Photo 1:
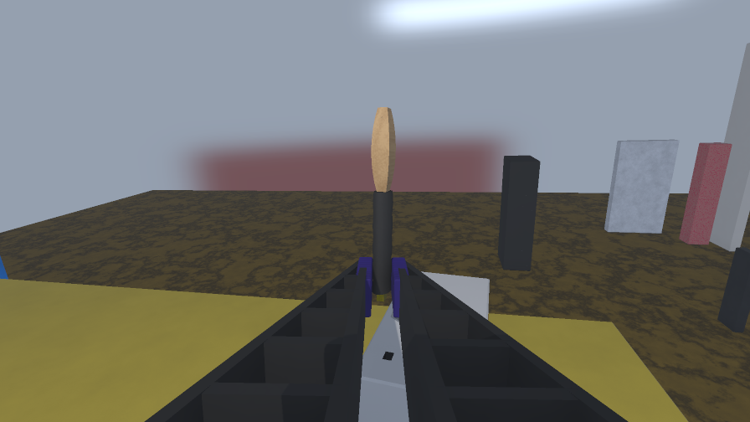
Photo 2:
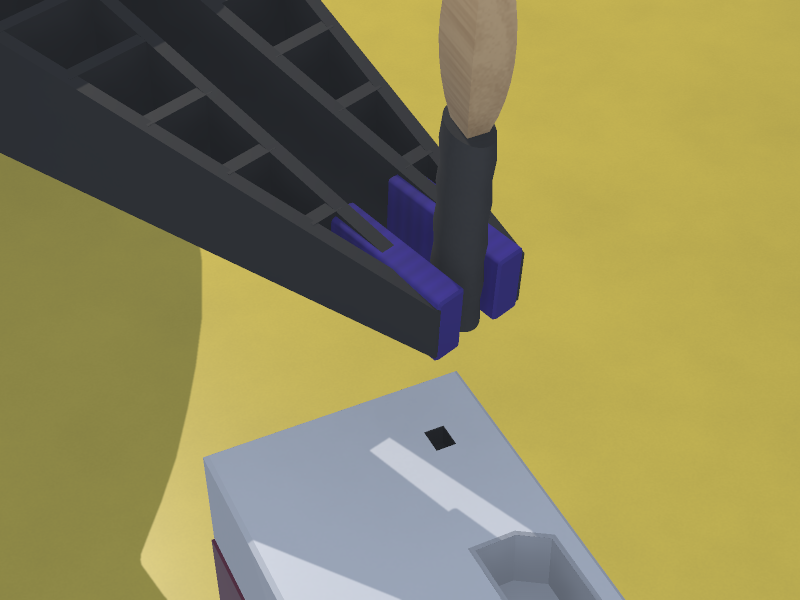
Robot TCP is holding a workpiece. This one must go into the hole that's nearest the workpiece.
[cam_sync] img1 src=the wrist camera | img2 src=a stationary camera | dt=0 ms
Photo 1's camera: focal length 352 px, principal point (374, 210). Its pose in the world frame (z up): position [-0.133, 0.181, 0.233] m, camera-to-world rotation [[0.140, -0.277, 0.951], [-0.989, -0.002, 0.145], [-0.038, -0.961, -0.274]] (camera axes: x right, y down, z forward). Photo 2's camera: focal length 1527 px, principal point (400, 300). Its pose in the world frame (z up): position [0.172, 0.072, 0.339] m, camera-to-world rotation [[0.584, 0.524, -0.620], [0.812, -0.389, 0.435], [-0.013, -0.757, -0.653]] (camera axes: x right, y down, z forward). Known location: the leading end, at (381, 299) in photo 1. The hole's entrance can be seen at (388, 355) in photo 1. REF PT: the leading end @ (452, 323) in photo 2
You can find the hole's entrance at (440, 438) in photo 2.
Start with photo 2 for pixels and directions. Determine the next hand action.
Swing the workpiece's back end 3° to the left and 7° further from the camera, pivoting on its leading end. Shift the workpiece 2.1 mm to the left and 1.0 mm nearer to the camera. Then slide it straight in.
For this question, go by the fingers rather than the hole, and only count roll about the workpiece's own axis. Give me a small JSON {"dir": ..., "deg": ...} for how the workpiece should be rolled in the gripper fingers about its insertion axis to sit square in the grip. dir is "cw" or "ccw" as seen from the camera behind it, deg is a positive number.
{"dir": "ccw", "deg": 17}
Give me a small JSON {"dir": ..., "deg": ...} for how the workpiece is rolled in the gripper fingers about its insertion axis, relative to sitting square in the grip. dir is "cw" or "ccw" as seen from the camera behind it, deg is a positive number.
{"dir": "cw", "deg": 17}
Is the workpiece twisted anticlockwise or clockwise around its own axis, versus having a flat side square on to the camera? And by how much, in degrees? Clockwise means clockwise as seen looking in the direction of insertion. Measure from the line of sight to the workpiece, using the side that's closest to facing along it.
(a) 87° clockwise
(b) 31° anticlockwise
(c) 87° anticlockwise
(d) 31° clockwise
b
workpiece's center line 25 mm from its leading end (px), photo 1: (382, 244)
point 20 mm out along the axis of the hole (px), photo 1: (387, 318)
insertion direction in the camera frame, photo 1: [0.04, 0.96, 0.27]
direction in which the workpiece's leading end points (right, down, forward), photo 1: [-0.01, 0.99, 0.16]
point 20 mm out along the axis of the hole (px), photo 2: (440, 363)
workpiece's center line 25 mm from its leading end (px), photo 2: (460, 227)
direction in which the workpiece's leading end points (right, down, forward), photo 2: [-0.03, 0.67, 0.74]
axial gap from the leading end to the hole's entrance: 29.2 mm
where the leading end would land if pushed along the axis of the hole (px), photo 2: (450, 434)
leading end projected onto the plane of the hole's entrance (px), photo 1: (383, 354)
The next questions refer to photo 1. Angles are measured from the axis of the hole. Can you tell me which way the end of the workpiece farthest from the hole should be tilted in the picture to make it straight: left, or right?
Left
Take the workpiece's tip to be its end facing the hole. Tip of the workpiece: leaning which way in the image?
Left
